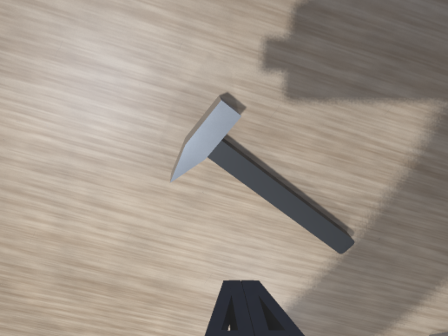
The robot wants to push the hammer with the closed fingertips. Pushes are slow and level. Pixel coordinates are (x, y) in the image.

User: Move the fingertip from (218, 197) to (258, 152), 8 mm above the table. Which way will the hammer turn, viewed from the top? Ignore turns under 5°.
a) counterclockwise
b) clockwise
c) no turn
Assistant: a
